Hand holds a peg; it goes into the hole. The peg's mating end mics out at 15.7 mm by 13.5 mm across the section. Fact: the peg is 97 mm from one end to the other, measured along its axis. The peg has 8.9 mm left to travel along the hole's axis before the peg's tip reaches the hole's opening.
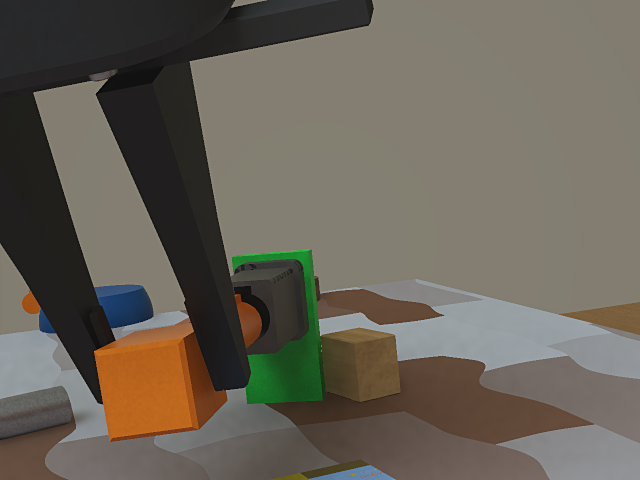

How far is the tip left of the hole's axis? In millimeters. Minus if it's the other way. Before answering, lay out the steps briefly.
Tip at (239, 324), hole at (245, 318)
Gap along the axis ≈ 8.9 mm
Pushed straight in, it lands at (247, 319)
Its miss has a component of 1.7 px right
Scale that way ≈ 3.17 px/mm
Offset = 1.7 / 3.17 = 0.5 mm
=> -0.5
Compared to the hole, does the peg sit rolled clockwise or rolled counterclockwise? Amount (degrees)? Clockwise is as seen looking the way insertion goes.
Counterclockwise, 4°
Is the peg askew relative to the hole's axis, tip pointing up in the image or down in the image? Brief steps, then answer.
Tip at (239, 324)
50 mm back along its center line: (199, 352)
If it were straight, that would be at (185, 360)
The difference has a component of 8.7 px up in the image
At about 3.96 px/mm, that's 8.7 / 3.96 = 2.2 mm
Its rear end leans asin(2.2 / 50) = 3° that way, so its tip points down in the image
=> Down
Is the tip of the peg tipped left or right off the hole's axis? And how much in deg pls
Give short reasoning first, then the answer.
Tip at (239, 324)
50 mm back along its center line: (199, 352)
If it were straight, that would be at (185, 360)
The difference has a component of 14.5 px right
At about 3.86 px/mm, that's 14.5 / 3.86 = 3.8 mm
Its rear end leans asin(3.8 / 50) = 4° that way, so its tip points left
=> Left, 4°
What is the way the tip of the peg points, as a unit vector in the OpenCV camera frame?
[0.12, -0.06, 0.99]
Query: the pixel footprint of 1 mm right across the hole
3.2
